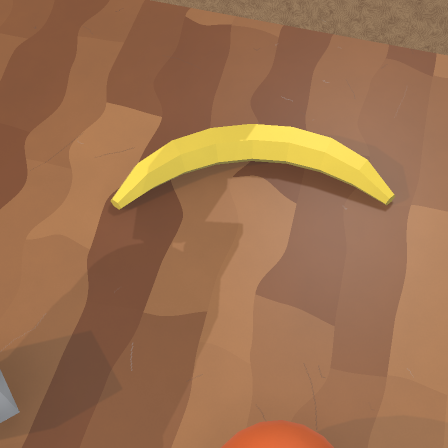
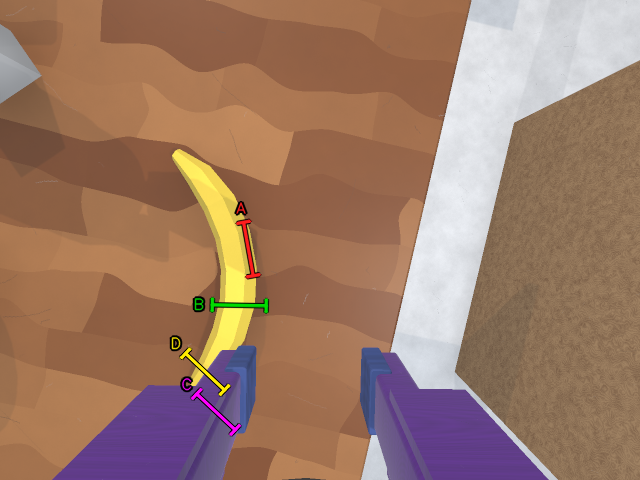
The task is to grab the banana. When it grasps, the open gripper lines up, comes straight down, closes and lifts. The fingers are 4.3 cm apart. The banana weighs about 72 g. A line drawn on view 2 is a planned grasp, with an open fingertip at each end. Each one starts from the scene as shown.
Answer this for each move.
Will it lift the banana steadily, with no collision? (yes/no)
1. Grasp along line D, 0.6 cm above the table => yes
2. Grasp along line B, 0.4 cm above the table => yes
